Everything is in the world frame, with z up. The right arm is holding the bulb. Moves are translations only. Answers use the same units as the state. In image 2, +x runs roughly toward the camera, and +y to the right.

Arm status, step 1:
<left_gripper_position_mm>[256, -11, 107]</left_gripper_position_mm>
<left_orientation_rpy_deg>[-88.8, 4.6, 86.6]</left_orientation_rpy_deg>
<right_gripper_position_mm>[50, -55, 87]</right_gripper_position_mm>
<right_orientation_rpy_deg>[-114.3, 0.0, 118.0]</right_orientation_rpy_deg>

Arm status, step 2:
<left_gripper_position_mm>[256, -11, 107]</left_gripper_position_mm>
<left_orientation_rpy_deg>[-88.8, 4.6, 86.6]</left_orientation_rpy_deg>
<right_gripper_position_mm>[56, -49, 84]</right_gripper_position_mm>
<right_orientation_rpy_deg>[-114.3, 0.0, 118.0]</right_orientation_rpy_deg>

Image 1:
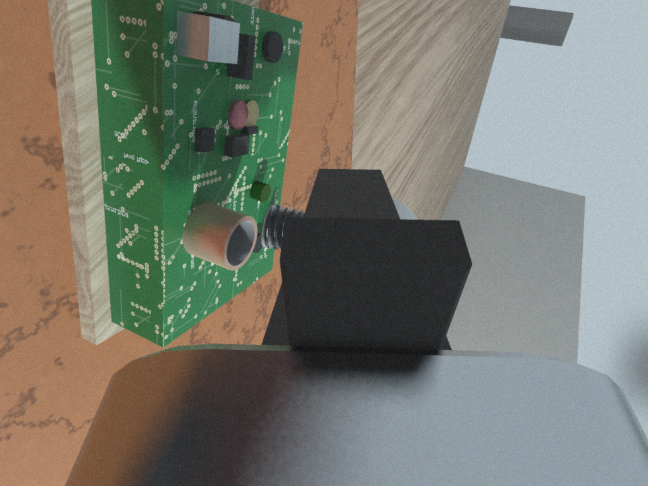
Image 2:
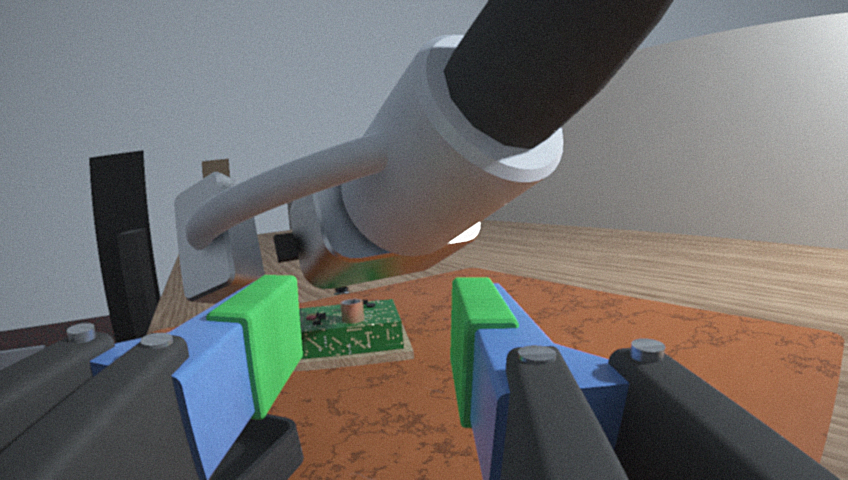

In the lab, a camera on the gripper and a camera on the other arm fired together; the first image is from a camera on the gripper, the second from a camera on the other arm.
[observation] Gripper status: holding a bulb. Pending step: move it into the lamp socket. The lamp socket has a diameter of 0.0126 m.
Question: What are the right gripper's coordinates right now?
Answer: [56, -49, 84]
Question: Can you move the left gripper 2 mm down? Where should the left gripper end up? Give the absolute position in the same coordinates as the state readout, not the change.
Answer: [256, -11, 105]
